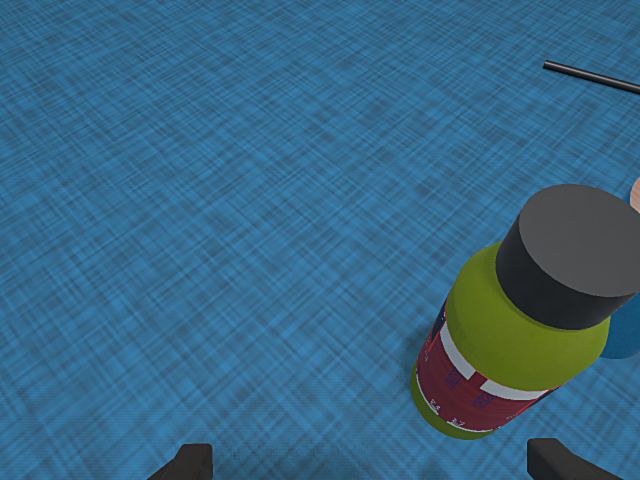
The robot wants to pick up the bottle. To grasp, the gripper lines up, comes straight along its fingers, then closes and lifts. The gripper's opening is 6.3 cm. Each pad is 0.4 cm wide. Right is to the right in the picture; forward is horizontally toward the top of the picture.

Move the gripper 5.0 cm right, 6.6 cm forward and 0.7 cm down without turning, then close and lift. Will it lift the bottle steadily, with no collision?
Yes.

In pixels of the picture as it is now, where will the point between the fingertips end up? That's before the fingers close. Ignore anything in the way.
(528, 214)
